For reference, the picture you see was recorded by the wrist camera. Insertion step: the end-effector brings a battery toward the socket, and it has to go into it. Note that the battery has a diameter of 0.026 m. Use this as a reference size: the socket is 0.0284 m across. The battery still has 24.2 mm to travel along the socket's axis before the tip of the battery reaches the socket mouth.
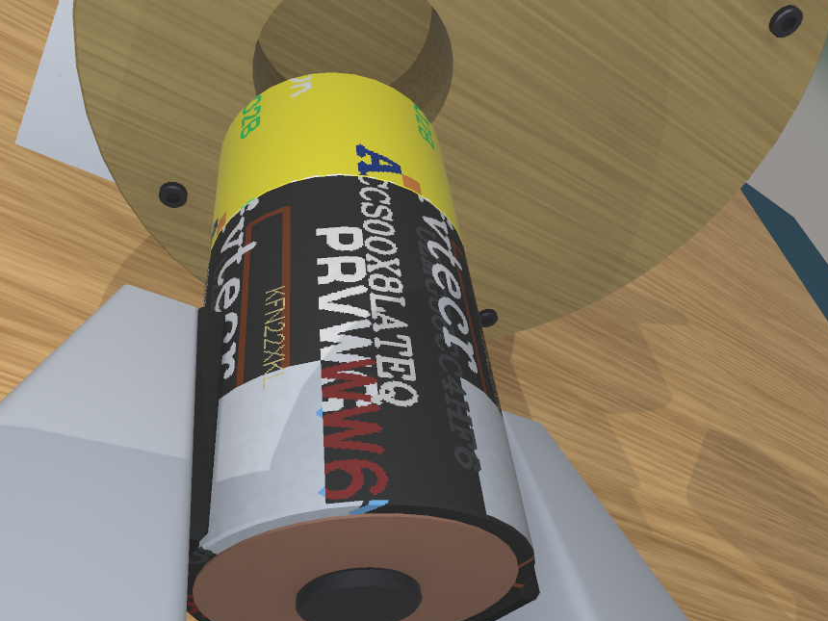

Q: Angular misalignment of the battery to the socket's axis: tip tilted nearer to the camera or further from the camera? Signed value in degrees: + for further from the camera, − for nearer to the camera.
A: -1
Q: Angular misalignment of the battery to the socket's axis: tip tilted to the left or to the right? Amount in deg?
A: right, 2°
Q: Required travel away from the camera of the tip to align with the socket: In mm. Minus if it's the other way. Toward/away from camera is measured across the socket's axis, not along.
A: 1
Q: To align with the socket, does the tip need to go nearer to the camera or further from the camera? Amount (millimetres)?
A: further, 1 mm
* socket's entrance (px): (354, 76)
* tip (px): (332, 173)
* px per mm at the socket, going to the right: 7.1
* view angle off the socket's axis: 29°
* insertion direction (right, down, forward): [-0.12, -0.75, 0.65]
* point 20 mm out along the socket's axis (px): (369, 158)
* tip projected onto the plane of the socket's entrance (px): (320, 71)
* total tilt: 2°
